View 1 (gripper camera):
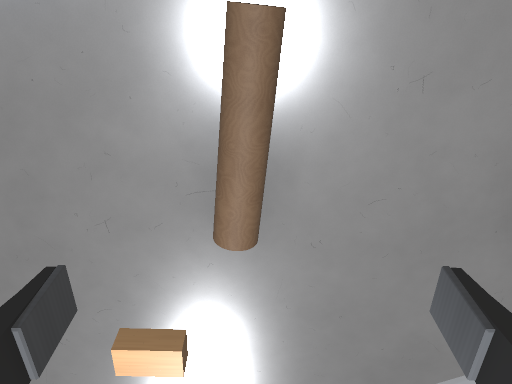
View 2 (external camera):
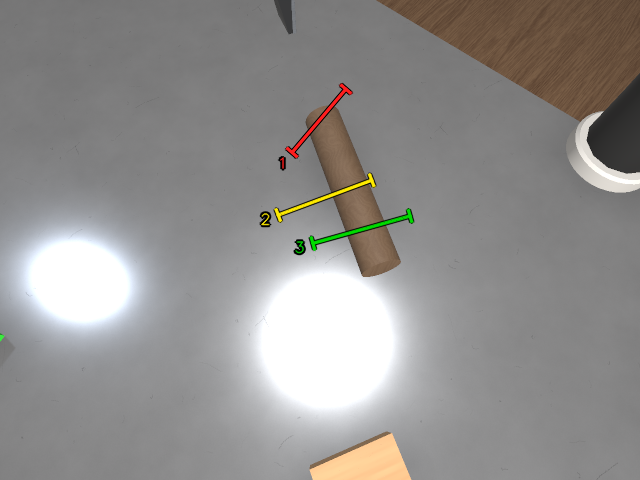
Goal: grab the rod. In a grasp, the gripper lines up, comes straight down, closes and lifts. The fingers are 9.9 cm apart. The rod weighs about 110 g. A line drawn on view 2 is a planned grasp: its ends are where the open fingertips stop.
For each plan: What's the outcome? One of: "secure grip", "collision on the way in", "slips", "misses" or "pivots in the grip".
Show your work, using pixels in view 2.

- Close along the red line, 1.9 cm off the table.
Open fingertips: (292, 152) and (345, 89)
Way in: clear.
The fingers overlap it by 1.8 cm from their tips.
They meet a corner or a slope.
That's too steep for friction to hold.
Answer: slips
